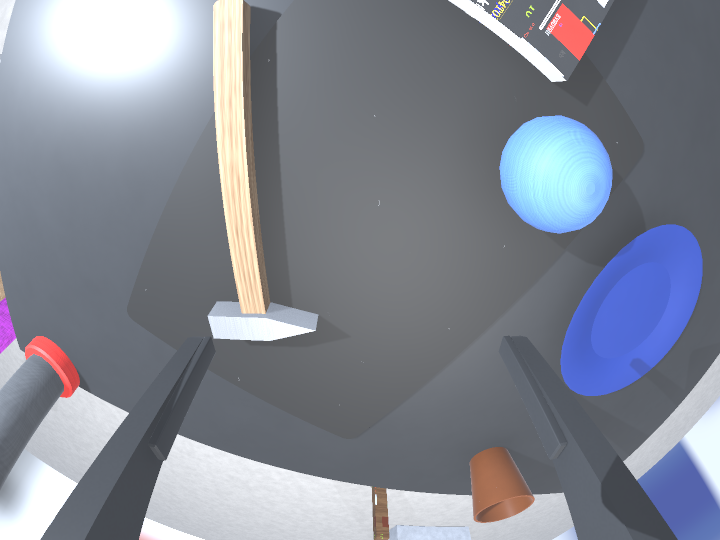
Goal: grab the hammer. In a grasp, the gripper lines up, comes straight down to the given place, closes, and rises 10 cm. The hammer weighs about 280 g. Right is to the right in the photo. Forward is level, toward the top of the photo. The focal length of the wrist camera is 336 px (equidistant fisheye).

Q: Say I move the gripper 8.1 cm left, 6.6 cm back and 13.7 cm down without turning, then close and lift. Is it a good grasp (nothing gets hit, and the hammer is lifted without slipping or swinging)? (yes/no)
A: yes

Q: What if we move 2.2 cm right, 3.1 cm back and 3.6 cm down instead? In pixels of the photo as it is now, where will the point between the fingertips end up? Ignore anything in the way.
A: [406, 348]

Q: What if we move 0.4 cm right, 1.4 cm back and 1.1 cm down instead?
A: [370, 358]

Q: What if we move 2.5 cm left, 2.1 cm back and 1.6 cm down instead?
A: [290, 363]

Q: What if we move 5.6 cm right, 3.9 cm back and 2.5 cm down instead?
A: [483, 375]

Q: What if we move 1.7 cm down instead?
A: [357, 316]

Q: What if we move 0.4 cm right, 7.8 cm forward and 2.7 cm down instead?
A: [370, 69]

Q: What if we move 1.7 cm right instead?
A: [415, 347]

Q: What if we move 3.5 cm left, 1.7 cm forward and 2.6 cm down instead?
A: [257, 259]
